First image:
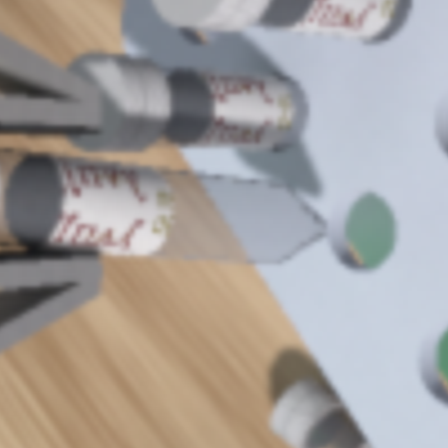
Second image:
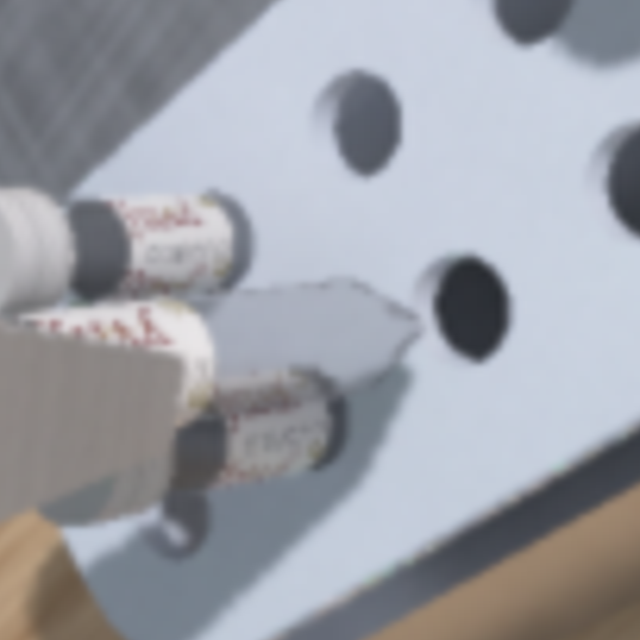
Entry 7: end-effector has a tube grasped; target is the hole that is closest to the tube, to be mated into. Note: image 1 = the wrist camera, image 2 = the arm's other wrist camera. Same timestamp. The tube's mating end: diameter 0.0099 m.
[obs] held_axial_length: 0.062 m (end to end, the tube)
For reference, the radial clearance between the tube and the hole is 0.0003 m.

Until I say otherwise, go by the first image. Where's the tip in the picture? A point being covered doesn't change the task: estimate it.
[320, 228]
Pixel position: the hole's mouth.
[361, 230]
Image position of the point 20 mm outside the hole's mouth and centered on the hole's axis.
[259, 234]
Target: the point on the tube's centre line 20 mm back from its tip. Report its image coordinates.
[207, 217]
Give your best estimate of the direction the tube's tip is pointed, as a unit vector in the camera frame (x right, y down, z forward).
[0.79, 0.09, 0.60]
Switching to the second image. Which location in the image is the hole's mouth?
[460, 310]
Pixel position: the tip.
[412, 326]
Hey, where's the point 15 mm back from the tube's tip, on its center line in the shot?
[300, 343]
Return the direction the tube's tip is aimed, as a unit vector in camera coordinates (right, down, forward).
[0.78, -0.10, 0.62]
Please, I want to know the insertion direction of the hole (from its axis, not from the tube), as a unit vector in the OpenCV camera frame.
[0.72, -0.08, 0.69]
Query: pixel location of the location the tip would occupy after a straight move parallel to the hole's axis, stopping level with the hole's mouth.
[454, 321]
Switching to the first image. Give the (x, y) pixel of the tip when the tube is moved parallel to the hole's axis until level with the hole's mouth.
[353, 227]
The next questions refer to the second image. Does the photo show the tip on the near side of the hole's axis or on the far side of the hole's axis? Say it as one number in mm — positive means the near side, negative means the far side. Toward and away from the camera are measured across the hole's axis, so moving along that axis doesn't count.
-1
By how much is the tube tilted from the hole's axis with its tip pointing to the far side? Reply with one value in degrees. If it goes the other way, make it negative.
-5
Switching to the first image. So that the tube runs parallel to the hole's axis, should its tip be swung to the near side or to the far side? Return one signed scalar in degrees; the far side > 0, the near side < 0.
2
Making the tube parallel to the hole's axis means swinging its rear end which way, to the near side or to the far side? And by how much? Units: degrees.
near side, 2°
